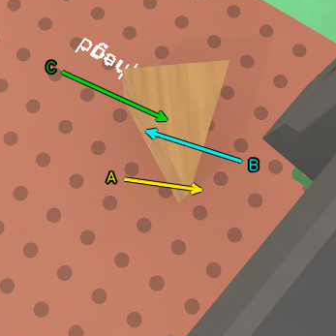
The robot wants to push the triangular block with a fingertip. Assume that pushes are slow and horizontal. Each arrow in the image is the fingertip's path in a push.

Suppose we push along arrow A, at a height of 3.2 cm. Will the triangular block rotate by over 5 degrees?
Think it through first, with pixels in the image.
The push goes from (125, 179) to (200, 189).
In the image, it goes mostly right.
The center of mass is at (175, 120). Projected to the push's height, it's at (177, 114).
The push's line passes below the center of mass.
Pushing right, below the center of mass, turns it counterclockwise.
Answer: Yes
